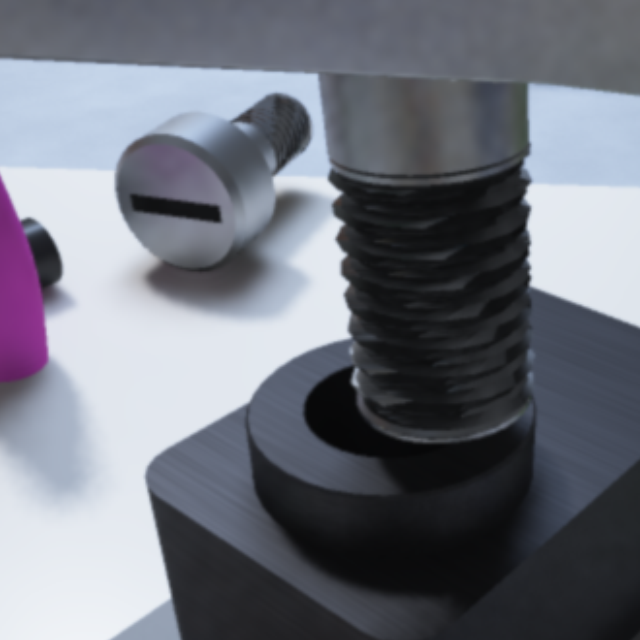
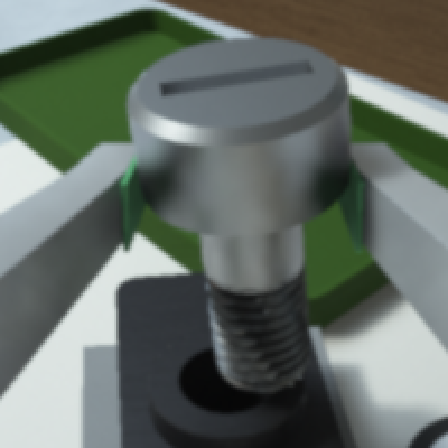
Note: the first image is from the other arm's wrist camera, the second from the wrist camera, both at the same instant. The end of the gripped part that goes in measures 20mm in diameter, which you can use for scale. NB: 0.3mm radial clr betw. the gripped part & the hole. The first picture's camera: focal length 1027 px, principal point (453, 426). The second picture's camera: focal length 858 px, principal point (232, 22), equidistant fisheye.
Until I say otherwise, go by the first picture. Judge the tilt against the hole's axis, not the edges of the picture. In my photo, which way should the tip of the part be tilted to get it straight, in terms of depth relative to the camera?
Away from the camera
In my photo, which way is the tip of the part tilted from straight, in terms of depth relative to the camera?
Toward the camera
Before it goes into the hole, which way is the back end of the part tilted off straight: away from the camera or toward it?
The back end is tilted 4° away from the camera.
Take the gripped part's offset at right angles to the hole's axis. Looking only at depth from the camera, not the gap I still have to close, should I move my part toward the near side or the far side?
Toward the far side.
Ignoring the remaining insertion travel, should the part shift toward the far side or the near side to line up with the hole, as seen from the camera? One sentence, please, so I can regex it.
It should shift toward the far side.
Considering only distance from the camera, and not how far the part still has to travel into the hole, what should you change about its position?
Move it farther from the camera
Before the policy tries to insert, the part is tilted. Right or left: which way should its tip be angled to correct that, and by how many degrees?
Left, 3 degrees
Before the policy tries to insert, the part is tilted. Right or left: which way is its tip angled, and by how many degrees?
Right, 3 degrees
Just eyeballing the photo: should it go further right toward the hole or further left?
It should go further left.
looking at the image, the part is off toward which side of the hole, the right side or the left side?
the right side
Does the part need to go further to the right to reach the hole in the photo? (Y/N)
N
